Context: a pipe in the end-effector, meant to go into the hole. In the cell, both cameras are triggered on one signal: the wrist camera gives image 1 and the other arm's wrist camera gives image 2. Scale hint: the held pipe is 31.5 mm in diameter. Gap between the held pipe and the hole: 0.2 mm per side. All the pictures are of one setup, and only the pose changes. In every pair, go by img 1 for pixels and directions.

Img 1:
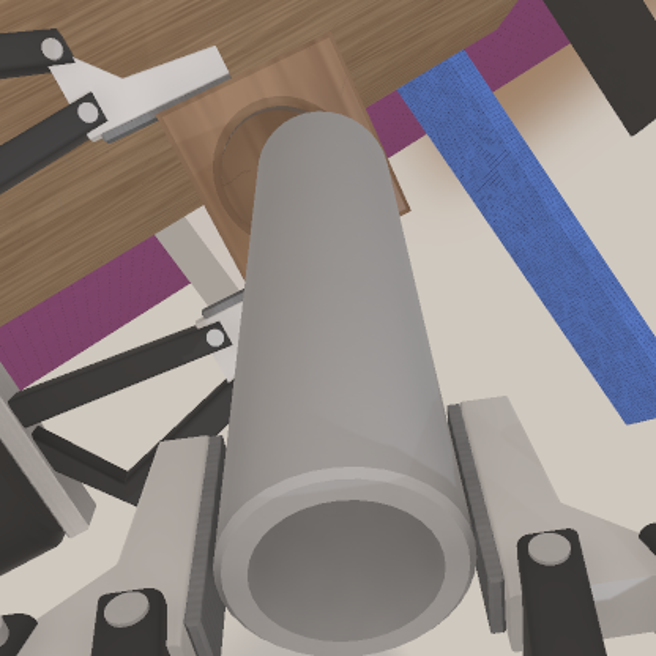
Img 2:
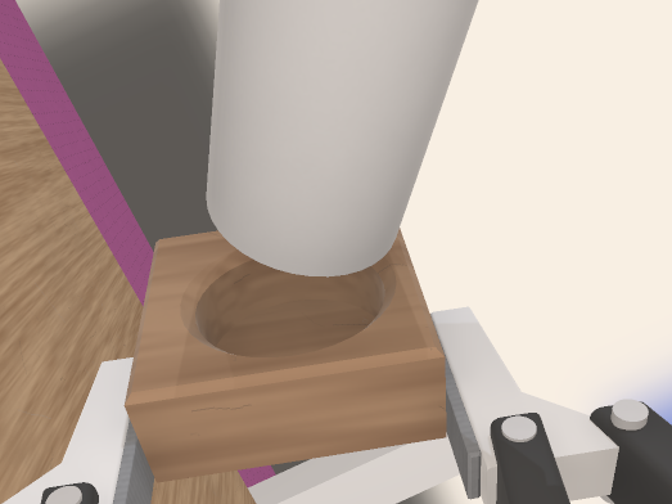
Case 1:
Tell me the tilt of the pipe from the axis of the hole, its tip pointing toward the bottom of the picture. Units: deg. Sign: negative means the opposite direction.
-21

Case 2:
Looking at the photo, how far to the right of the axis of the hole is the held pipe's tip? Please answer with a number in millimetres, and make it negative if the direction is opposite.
8

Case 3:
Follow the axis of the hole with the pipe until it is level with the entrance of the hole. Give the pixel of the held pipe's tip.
[319, 180]

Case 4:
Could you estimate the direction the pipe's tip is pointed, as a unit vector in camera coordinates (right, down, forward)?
[-0.13, -0.61, 0.78]

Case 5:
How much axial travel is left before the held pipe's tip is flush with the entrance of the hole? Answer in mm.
11 mm

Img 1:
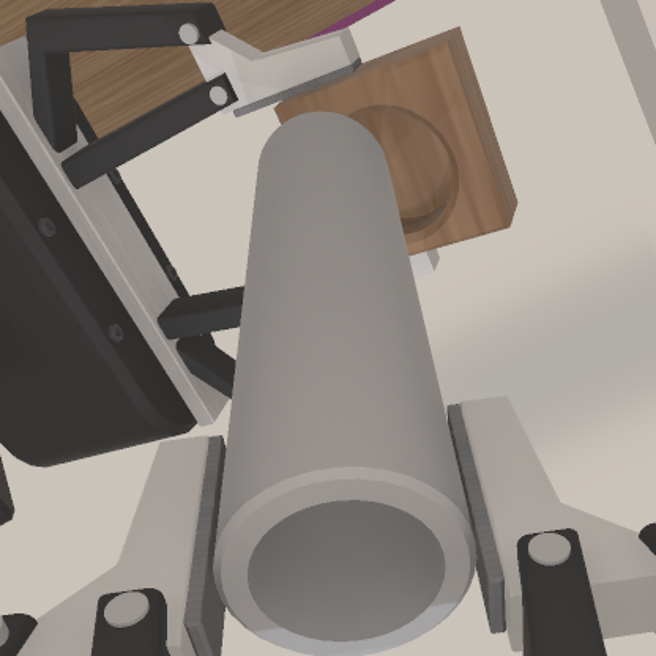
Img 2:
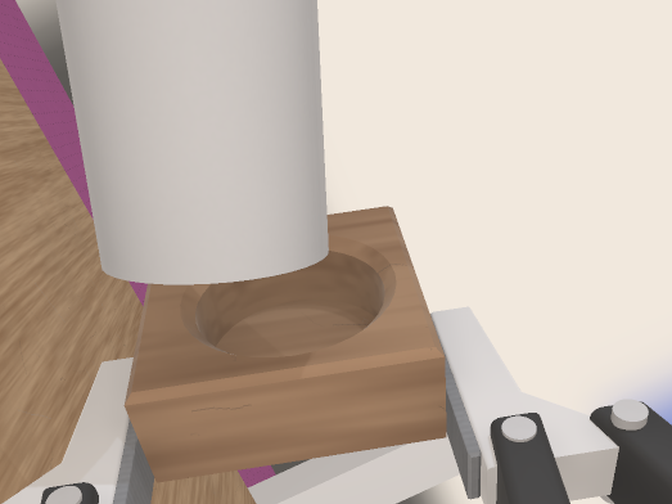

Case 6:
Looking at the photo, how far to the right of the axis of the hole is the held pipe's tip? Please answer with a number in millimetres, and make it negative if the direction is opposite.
-13

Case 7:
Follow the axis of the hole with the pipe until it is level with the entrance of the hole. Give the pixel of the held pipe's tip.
[340, 159]

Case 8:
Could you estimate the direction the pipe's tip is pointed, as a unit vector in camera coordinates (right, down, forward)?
[-0.13, -0.61, 0.78]

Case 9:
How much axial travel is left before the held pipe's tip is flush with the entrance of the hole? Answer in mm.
14 mm

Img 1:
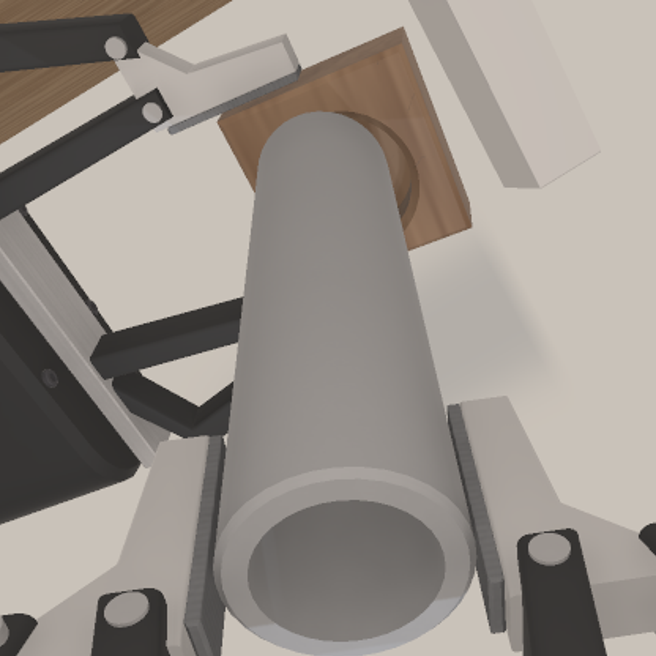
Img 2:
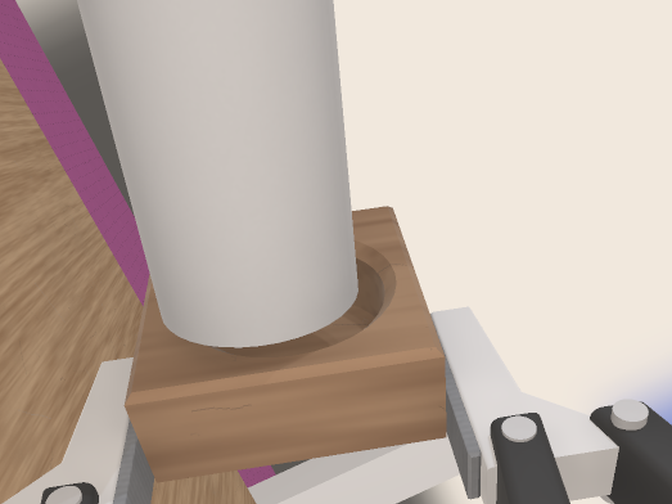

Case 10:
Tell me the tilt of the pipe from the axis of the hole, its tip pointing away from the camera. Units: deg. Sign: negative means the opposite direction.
3

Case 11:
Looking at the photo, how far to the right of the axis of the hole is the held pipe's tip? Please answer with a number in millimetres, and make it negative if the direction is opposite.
-6

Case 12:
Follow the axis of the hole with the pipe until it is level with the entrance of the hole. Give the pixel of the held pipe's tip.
[324, 176]

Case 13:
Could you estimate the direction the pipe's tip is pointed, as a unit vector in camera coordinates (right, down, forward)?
[-0.13, -0.61, 0.78]

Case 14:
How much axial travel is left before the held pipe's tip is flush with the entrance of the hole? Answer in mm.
2 mm
